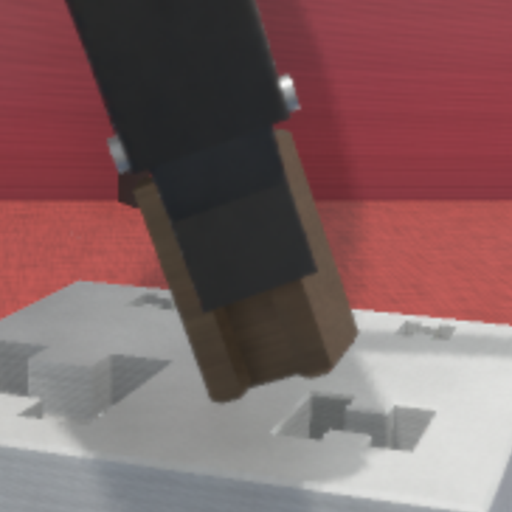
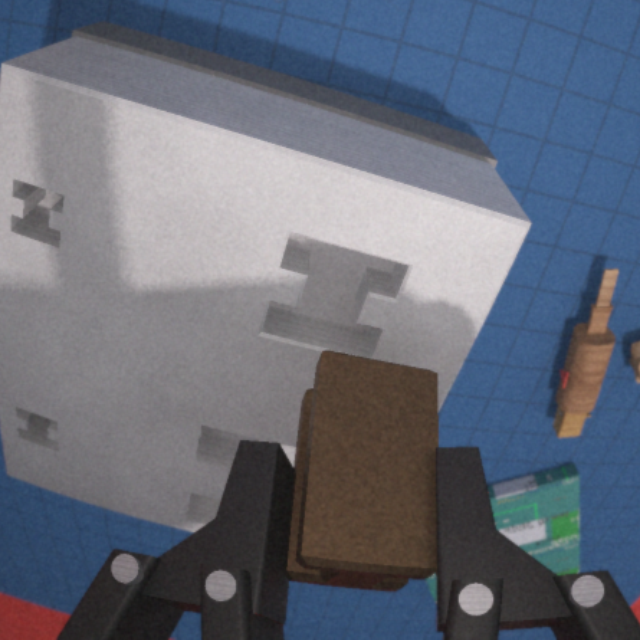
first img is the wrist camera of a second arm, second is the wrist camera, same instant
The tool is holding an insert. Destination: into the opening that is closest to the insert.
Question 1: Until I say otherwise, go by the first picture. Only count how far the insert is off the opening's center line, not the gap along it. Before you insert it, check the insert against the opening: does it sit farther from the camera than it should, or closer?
Closer
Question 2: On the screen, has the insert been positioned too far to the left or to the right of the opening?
It has been positioned too far to the left.
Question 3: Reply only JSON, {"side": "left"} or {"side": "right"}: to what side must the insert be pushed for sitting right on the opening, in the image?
{"side": "right"}
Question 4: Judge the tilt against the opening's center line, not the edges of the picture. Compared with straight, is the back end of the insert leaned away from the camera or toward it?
Away from the camera
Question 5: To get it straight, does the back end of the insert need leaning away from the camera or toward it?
Toward the camera
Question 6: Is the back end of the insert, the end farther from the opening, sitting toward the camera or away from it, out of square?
Away from it
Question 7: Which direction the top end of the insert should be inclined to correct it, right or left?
It should be inclined to the right.
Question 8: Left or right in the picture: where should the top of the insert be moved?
Right
